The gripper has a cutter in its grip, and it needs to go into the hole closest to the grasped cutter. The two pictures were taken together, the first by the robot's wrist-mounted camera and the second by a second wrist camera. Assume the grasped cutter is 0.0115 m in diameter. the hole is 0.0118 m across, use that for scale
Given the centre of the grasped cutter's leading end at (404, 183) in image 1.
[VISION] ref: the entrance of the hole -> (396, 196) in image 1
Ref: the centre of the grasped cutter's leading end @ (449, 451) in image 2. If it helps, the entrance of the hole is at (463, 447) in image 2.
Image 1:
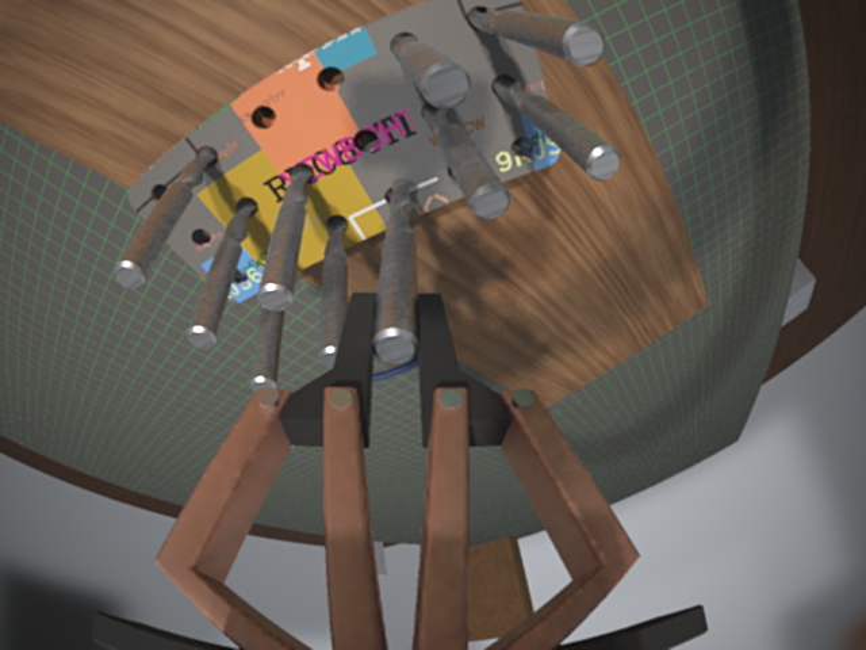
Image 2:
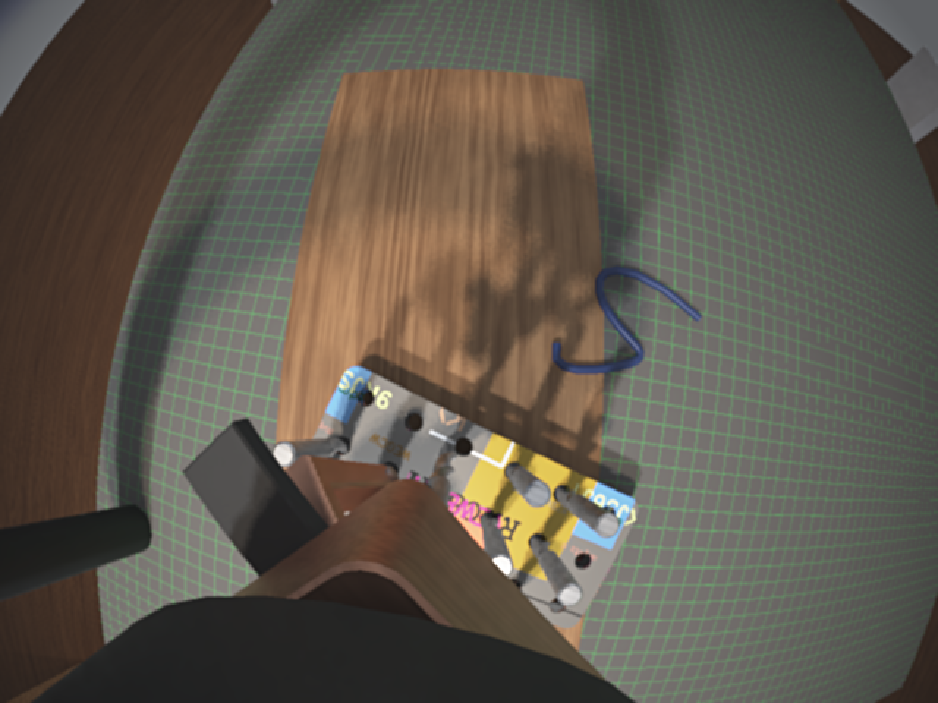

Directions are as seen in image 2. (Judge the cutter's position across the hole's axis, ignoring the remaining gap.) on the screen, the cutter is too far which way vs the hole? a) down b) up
a

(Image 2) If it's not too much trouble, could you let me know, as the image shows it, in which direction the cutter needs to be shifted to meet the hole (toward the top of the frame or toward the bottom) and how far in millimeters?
Toward the top of the frame, 2.6 mm

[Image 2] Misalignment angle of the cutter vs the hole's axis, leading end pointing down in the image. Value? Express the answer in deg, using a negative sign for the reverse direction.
-11

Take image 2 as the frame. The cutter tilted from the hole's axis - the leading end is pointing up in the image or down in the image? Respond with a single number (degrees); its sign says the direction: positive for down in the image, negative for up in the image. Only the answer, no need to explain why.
-11

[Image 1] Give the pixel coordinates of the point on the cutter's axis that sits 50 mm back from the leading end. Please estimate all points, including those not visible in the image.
(401, 224)

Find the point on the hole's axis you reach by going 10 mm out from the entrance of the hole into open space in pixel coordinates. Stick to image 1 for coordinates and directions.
(398, 206)

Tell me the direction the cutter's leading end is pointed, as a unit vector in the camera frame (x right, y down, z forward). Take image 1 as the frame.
[-0.03, -0.68, 0.74]

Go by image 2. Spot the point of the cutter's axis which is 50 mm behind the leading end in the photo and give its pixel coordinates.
(442, 475)

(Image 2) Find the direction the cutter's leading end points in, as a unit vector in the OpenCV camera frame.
[0.04, -0.06, 1.00]

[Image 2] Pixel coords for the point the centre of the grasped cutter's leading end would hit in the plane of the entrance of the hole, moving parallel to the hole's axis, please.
(449, 451)

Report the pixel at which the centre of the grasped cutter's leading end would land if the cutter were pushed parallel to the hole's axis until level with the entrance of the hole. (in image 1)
(403, 182)

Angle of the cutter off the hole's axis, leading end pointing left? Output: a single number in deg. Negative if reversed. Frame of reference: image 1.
-6

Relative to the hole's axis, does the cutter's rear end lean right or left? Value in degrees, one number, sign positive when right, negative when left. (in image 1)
-6

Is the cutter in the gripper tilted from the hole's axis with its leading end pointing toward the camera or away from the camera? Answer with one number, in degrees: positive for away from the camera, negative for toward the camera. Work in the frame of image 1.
+9
